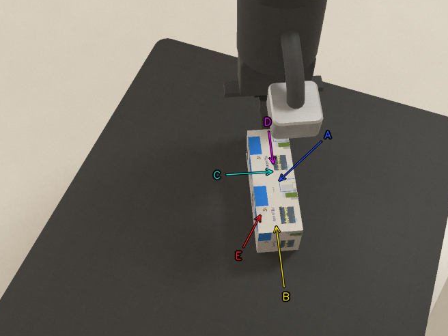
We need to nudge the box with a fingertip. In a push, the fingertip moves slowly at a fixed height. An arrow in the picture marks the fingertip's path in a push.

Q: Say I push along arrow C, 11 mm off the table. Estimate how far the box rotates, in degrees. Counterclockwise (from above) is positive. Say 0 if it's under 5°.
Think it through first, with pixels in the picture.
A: The push goes from (226, 174) to (272, 171).
In the picture, it goes mostly right.
The center of mass is at (272, 189). Projected to the push's height, it's at (271, 194).
The push's line passes above the center of mass.
Pushing right, above the center of mass, turns it clockwise.
Answer: -29
